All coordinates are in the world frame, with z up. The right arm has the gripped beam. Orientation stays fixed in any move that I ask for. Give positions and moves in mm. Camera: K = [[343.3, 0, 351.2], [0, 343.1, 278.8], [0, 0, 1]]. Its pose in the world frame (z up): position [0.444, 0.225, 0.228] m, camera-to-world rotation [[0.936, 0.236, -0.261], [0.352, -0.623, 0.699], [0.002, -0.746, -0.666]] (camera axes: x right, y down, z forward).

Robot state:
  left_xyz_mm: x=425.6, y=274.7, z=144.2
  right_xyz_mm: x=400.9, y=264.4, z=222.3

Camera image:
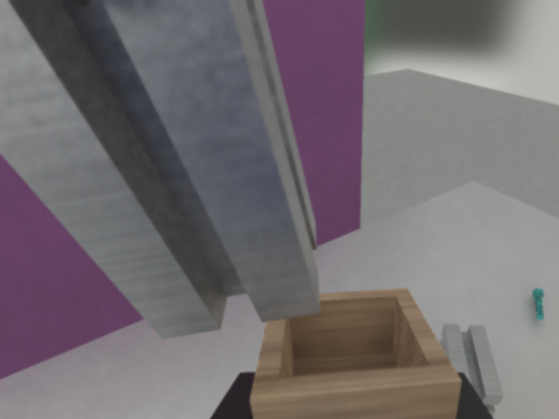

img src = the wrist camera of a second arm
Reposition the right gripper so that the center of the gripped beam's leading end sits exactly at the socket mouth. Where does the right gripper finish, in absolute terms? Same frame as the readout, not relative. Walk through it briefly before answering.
Now at x=400.9, y=264.4, z=222.3
Move by x=21.0, y=4.9, z=-15.9
x: 400.9 + 21.0 = 421.9
y: 264.4 + 4.9 = 269.3
z: 222.3 - 15.9 = 206.4
So: x=421.9, y=269.3, z=206.4
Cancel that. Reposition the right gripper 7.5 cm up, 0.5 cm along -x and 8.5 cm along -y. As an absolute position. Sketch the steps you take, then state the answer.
Now at x=400.9, y=264.4, z=222.3
Move by x=-5.0, y=-85.0, z=75.0
x: 400.9 - 5.0 = 395.9
y: 264.4 - 85.0 = 179.4
z: 222.3 + 75.0 = 297.3
So: x=395.9, y=179.4, z=297.3
